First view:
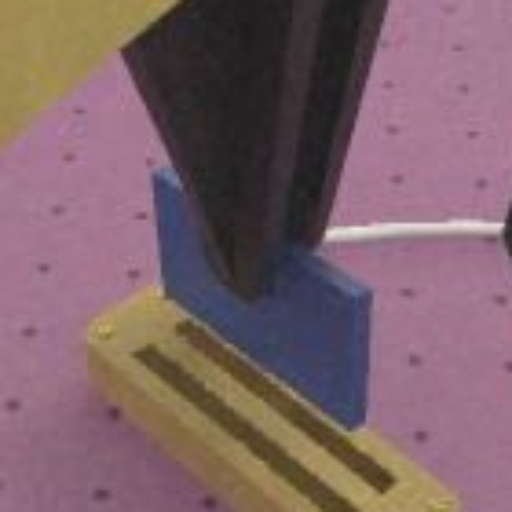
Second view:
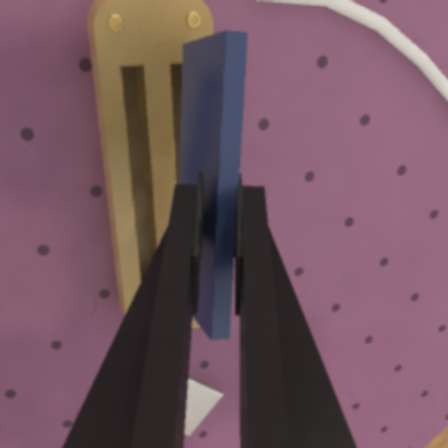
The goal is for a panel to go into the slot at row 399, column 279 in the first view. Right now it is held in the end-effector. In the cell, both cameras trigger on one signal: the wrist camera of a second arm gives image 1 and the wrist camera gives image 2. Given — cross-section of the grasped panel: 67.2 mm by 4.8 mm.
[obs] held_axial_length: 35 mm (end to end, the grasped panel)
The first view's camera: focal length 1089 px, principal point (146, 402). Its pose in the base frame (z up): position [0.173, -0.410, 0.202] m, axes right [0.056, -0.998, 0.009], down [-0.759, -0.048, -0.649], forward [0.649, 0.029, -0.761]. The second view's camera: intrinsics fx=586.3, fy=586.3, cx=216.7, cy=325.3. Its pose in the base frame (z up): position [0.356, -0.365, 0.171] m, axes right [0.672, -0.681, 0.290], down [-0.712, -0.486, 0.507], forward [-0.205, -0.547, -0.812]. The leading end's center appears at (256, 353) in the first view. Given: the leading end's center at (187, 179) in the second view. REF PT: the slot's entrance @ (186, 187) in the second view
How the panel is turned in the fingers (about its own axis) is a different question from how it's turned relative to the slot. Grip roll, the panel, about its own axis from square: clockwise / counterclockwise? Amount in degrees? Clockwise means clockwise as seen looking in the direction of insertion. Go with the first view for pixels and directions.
1 degree clockwise
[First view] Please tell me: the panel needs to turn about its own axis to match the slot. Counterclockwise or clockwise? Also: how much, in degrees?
7 degrees counterclockwise
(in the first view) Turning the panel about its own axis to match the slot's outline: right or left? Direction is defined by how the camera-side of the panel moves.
right
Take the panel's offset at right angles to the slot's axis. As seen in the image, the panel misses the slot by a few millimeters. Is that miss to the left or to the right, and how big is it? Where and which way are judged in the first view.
To the left, 6.9 mm
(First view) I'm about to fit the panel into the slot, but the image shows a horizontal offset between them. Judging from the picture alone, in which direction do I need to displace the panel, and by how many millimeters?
Right, 6.9 mm.
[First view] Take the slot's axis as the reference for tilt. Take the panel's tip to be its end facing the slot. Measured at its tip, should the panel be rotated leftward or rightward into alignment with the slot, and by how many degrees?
Leftward, 7°
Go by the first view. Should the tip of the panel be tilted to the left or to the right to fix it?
The tip should be tilted to the left.
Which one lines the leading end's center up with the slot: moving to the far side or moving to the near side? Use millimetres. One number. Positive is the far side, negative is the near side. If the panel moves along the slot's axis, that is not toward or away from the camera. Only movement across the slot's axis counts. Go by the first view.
-2.0
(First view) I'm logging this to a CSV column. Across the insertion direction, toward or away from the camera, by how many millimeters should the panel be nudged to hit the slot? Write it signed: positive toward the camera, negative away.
2.0
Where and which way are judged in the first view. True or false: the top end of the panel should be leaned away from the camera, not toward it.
False
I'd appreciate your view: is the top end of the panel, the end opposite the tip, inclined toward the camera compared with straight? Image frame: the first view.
No
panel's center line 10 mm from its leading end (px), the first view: (255, 319)
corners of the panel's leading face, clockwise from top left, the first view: (163, 294), (178, 287), (365, 423), (349, 433)
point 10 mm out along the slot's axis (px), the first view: (284, 371)
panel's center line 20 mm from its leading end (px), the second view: (208, 189)
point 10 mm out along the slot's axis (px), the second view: (195, 198)
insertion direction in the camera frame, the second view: [-0.29, -0.51, 0.81]
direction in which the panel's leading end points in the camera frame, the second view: [-0.30, -0.35, 0.89]
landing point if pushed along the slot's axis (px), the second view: (176, 166)
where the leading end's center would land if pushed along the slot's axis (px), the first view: (251, 389)
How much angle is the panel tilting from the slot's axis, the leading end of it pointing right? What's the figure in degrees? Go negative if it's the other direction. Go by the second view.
-1
